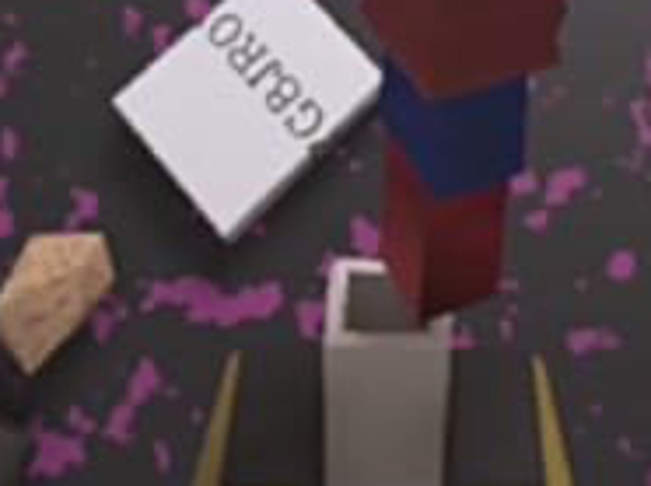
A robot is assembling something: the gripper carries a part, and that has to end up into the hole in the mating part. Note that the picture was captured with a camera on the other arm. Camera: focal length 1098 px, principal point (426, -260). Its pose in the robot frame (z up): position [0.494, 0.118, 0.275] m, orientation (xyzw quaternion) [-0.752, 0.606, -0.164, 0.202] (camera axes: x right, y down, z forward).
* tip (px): (436, 279)
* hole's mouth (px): (388, 299)
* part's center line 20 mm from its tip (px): (449, 116)
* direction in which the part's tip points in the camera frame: [-0.06, 0.94, 0.35]
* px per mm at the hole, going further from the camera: 6.5
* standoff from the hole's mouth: 7 mm
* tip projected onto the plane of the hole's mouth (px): (434, 343)
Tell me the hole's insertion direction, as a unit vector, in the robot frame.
[-0.74, -0.13, -0.66]
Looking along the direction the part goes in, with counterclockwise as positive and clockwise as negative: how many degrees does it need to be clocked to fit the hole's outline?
-27°
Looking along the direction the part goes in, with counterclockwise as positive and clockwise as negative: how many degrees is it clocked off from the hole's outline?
27°
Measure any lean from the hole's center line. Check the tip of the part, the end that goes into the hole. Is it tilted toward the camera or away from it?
Away from it
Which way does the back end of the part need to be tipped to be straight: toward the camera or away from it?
The back end needs to be tipped away from the camera.
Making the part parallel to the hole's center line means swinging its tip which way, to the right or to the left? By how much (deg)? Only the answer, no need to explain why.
2° right
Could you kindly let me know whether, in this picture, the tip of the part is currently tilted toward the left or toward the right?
The tip is tilted toward the left.
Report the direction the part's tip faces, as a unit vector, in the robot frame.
[-0.63, -0.08, -0.77]
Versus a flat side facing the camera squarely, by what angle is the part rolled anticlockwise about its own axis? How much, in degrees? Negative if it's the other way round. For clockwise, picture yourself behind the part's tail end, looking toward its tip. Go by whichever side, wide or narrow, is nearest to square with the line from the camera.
31
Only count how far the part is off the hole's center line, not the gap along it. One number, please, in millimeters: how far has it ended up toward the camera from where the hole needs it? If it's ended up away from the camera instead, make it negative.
+6 mm
